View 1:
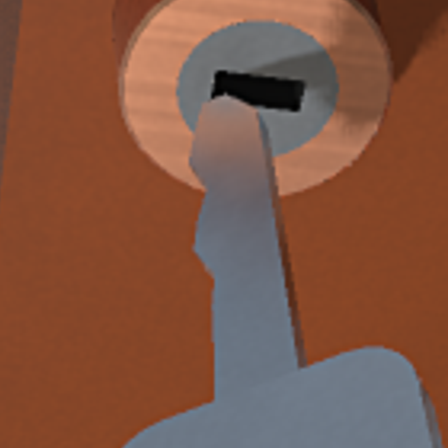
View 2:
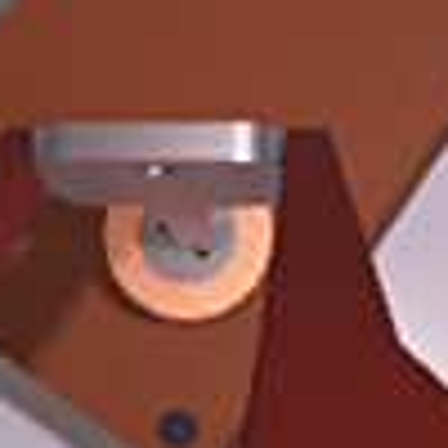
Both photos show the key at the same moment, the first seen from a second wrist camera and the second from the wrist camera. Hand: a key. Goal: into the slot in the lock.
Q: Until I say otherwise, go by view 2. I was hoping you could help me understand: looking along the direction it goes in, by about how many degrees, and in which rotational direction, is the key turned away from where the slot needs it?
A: 34.4° counterclockwise
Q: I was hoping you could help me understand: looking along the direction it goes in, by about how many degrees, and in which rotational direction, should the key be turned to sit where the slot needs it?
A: 34.4° clockwise
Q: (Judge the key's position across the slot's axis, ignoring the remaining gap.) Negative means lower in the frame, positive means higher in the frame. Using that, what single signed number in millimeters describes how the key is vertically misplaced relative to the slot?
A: -1.1 mm
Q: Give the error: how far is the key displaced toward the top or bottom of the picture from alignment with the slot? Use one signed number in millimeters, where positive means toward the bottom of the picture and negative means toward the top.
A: +1.1 mm
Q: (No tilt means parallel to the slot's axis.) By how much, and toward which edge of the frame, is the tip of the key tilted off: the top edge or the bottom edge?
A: 3.0° toward the bottom edge
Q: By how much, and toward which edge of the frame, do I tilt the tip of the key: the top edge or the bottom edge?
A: 3.0° toward the top edge
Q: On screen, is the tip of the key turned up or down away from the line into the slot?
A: down
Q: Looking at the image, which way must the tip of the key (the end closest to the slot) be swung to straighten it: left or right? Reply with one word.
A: right
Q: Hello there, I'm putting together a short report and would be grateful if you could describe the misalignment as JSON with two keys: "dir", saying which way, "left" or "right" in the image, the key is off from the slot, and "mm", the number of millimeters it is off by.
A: {"dir": "right", "mm": 2.8}
